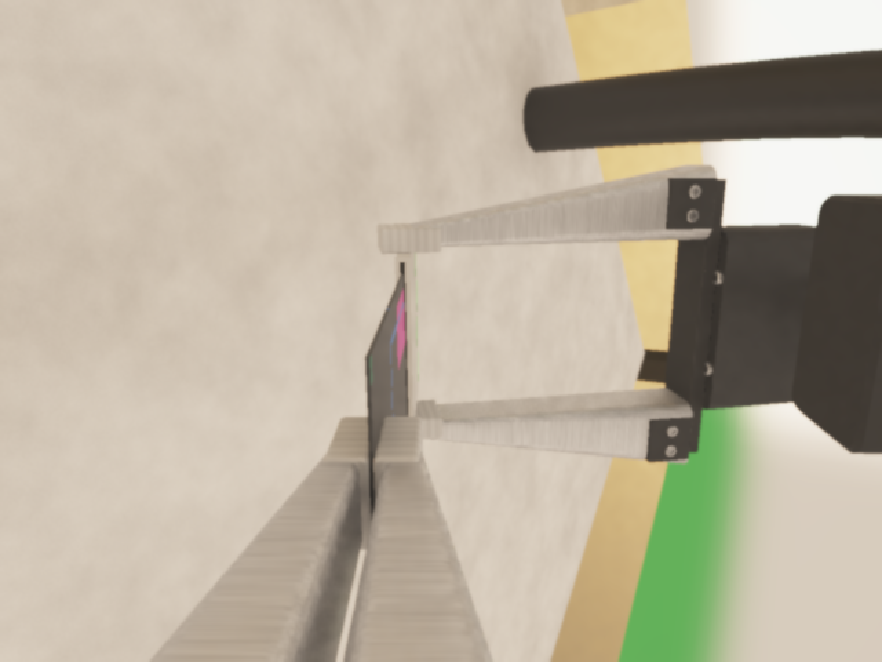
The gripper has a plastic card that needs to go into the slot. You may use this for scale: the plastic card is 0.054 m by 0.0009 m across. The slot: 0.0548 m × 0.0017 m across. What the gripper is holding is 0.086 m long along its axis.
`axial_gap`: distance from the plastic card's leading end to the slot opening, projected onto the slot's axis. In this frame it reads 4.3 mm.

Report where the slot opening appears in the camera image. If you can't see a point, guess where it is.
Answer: [404, 346]
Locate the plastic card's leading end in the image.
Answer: [404, 358]
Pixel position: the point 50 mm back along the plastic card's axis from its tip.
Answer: [390, 420]
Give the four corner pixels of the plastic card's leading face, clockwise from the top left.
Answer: [400, 279], [403, 279], [407, 432], [404, 432]
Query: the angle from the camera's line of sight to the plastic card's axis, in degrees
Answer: 18 degrees
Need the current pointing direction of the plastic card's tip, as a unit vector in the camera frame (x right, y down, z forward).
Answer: [0.01, -0.26, 0.97]
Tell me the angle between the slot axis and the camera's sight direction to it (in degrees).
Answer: 17 degrees
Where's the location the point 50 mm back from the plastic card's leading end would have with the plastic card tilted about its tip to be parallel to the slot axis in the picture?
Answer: [390, 420]
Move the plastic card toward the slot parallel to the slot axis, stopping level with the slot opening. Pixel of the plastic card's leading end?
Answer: [405, 354]
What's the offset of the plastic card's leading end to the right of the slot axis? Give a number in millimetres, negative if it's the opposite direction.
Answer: 1
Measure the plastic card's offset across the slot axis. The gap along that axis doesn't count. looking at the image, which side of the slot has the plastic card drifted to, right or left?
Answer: right
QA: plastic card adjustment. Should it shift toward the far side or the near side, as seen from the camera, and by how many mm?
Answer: Near side, 3 mm
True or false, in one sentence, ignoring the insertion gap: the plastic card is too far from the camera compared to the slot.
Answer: True, it is too far from the camera.
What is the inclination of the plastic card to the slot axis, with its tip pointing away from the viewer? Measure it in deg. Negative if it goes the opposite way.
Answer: 0
